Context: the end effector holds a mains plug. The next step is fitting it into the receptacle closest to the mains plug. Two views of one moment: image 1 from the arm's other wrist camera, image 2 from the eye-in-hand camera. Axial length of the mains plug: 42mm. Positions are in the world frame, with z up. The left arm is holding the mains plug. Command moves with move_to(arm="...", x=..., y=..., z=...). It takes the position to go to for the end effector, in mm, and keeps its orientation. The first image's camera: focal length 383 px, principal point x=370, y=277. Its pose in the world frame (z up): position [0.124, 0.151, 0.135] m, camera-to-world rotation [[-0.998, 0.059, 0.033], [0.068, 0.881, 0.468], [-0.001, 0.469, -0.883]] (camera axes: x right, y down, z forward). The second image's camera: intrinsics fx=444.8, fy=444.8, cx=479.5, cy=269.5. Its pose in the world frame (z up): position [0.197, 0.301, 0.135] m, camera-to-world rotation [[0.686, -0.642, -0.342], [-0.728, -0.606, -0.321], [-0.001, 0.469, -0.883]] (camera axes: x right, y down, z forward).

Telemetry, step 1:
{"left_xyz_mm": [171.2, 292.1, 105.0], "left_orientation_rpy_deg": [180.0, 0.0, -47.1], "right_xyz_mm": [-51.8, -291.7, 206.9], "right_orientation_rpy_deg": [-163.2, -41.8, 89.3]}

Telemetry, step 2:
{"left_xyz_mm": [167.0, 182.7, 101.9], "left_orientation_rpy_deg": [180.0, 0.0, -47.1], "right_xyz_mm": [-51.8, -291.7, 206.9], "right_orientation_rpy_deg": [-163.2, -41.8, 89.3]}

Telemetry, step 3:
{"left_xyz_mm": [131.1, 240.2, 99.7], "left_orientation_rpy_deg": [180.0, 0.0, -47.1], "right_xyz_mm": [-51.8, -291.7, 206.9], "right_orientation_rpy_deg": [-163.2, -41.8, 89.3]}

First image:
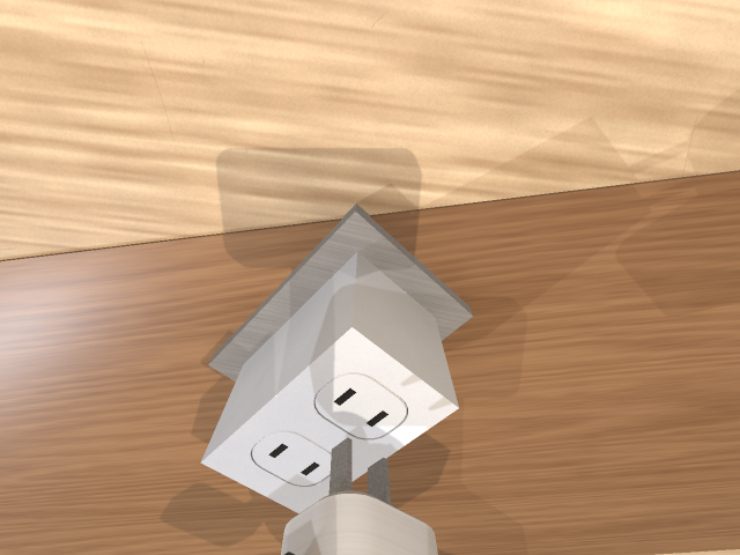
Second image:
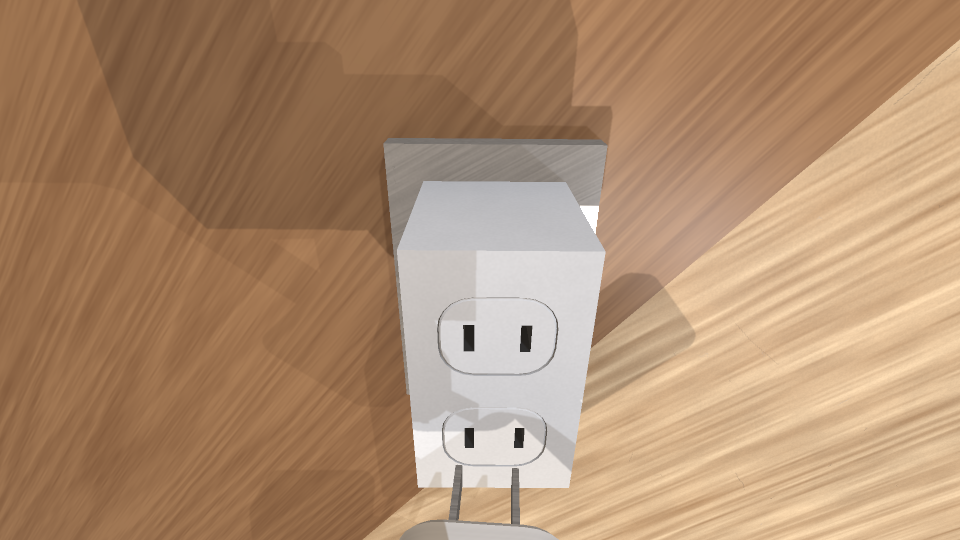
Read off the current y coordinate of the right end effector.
-291.7 mm
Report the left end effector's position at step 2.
[167.0, 182.7, 101.9]
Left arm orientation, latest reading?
[180.0, 0.0, -47.1]
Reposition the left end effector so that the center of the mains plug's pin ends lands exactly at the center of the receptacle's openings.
move_to(arm="left", x=130.8, y=237.1, z=87.2)
